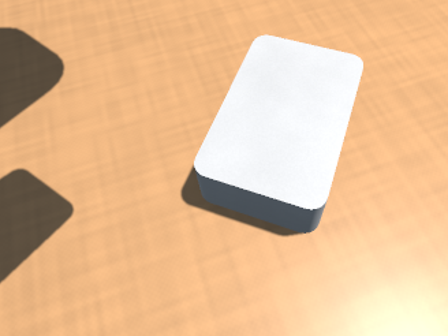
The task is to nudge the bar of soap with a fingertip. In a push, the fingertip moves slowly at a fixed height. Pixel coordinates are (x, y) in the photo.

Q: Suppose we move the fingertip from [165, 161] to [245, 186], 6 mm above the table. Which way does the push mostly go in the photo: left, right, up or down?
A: right

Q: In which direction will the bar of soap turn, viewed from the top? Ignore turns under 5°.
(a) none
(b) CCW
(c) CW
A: b
